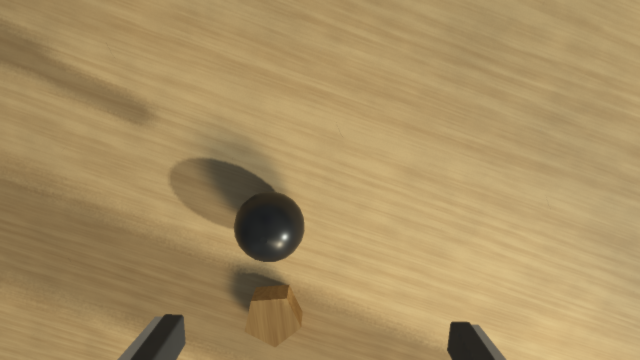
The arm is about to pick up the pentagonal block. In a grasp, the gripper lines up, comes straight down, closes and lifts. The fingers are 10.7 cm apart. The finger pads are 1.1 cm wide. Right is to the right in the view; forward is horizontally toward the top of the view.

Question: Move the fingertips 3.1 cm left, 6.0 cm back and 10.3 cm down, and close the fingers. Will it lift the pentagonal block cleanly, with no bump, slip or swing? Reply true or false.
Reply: false

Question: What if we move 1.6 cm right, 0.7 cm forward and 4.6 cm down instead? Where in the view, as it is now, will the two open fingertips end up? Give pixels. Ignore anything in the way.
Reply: (248, 260) and (445, 265)

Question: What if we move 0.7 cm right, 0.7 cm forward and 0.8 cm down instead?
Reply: (207, 301) and (457, 308)

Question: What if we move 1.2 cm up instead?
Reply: (172, 350) and (460, 358)
